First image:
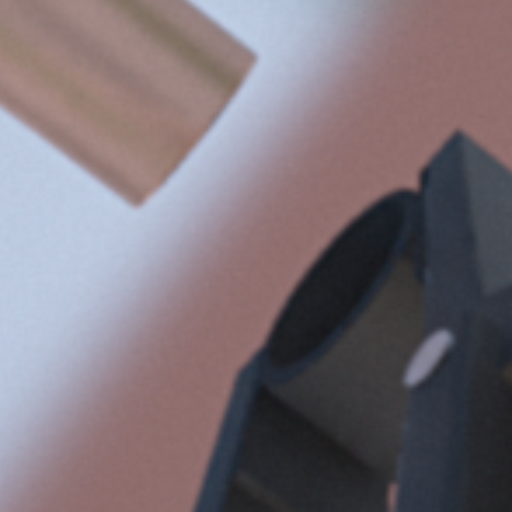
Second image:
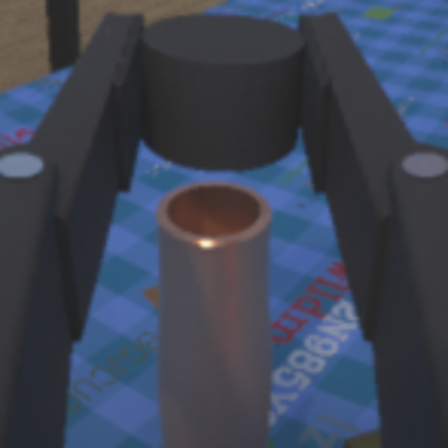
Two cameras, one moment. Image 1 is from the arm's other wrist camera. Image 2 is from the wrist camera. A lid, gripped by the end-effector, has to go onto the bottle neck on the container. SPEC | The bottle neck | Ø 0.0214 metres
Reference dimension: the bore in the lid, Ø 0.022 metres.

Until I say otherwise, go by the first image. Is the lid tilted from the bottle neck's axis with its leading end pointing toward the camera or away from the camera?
Toward
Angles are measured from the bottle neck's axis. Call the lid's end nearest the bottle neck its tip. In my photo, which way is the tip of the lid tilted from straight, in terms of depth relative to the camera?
Toward the camera
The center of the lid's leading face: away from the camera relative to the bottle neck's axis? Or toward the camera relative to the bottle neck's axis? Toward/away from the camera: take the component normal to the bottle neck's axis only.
Toward
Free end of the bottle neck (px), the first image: (198, 132)
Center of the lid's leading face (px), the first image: (335, 282)
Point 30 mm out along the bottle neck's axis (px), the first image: (409, 296)
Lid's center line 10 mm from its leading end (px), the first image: (405, 337)
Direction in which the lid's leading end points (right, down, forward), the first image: [-0.74, -0.63, -0.23]
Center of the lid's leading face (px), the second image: (219, 136)
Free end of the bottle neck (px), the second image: (213, 209)
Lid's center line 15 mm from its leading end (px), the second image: (222, 54)
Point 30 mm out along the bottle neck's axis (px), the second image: (213, 70)
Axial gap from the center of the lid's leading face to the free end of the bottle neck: 21 mm
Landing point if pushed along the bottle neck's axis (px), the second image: (219, 232)
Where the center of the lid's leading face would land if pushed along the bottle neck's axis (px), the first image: (180, 162)
